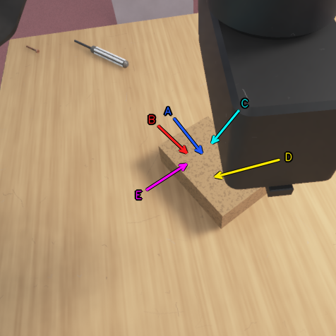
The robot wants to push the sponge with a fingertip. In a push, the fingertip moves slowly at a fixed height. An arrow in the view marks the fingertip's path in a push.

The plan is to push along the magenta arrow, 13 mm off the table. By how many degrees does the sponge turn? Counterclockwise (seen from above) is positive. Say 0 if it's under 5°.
-20
